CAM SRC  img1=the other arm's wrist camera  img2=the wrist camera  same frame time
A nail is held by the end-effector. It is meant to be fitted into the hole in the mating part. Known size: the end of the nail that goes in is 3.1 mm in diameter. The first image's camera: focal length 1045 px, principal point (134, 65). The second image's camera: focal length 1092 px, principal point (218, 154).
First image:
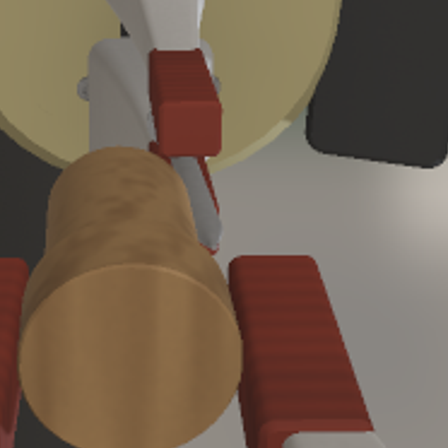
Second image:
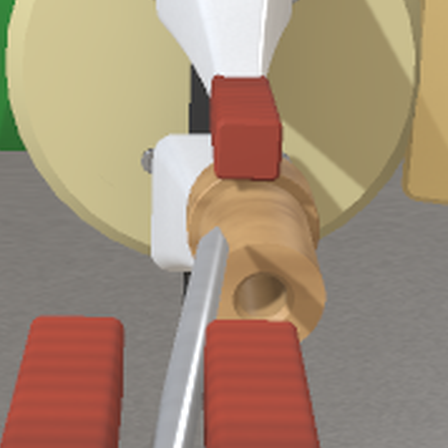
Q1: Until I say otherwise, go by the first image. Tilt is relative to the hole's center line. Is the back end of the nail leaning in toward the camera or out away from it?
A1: away
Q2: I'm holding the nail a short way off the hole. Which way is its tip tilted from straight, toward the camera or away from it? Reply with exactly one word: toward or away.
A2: toward
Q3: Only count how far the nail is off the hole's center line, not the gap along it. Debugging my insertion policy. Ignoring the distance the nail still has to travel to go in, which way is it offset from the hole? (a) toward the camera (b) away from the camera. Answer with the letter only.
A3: b
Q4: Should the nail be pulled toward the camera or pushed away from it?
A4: pulled
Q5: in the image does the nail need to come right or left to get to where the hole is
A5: left
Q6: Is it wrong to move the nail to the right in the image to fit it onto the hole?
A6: Yes
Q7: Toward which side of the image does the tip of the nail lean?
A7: Right
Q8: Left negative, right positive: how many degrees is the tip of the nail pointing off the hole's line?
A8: 2°
